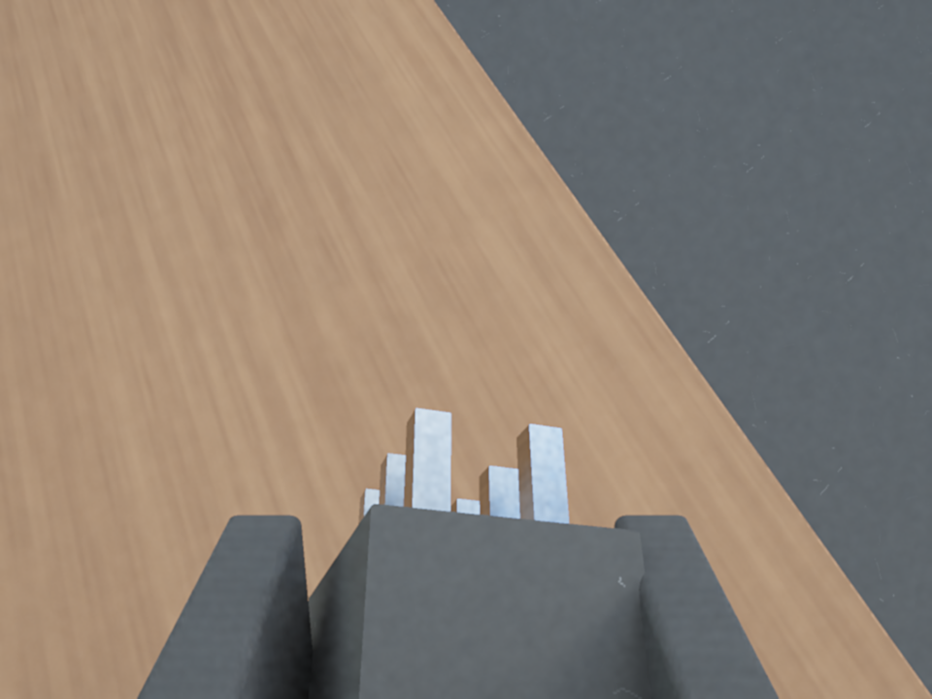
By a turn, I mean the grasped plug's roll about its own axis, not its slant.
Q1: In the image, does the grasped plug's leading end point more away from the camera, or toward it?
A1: Away

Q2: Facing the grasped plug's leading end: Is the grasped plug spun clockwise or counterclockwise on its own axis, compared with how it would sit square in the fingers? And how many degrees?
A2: 18 degrees counterclockwise
